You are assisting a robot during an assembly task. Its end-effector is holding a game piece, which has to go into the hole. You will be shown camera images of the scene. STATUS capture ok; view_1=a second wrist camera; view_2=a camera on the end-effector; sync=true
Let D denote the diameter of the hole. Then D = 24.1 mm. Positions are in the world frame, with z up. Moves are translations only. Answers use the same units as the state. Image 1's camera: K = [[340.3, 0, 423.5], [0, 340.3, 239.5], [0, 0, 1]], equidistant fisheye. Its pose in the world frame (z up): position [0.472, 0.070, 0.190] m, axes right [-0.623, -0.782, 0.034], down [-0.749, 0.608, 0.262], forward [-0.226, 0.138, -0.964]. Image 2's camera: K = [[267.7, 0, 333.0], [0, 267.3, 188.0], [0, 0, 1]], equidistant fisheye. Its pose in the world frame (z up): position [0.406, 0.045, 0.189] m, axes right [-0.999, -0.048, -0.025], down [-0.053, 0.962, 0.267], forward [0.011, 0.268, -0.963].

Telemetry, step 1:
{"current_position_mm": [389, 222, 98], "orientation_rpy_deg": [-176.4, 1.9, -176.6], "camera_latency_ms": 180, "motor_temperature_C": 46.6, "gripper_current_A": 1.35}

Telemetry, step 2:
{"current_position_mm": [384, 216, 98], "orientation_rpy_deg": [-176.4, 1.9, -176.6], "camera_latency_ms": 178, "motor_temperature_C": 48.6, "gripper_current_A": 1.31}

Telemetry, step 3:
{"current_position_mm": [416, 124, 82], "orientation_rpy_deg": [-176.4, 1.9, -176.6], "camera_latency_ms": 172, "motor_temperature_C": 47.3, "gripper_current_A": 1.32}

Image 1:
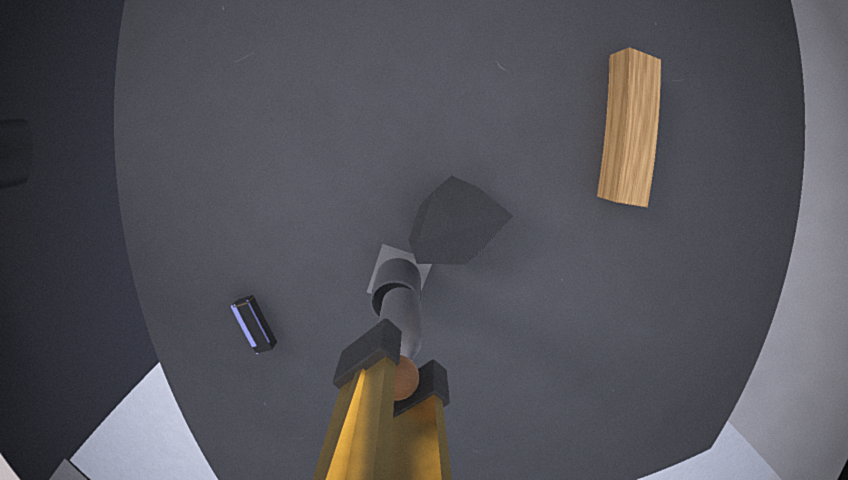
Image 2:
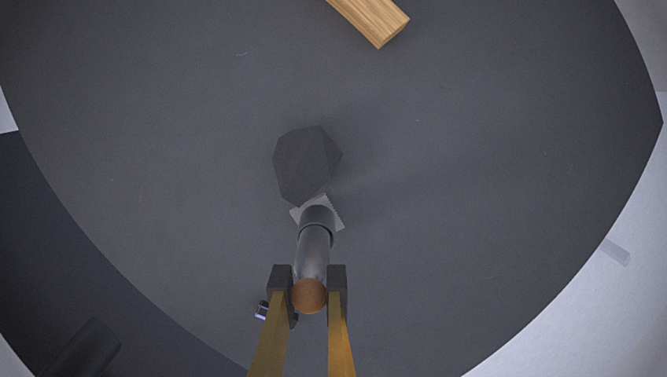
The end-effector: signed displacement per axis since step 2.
[32, -92, -16]
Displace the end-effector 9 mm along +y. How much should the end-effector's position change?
[0, 9, 0]
